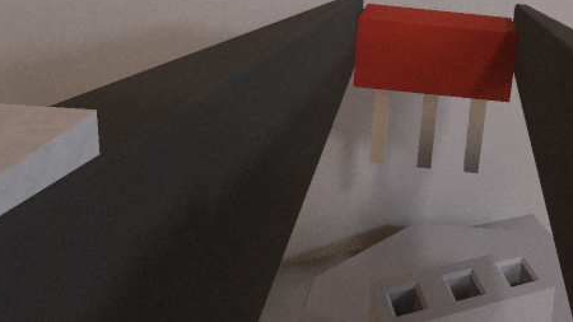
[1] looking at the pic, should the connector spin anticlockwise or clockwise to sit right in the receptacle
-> anticlockwise
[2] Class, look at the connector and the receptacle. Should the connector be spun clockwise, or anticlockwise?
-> anticlockwise
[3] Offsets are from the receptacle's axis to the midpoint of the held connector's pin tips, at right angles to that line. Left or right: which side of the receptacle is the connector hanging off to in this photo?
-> left
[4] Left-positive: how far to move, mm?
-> -10.7 mm
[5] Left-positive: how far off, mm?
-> 10.7 mm
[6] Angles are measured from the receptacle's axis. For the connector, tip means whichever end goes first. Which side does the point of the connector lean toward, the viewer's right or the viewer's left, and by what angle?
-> The viewer's left, 2°
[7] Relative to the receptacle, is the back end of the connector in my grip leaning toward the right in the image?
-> Yes
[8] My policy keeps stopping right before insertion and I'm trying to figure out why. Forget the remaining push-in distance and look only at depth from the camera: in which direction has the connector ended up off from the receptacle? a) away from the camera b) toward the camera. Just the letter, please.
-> a
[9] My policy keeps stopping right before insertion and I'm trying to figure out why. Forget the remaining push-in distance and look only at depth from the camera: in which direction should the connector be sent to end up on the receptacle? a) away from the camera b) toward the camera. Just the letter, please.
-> b
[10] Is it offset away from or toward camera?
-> Away
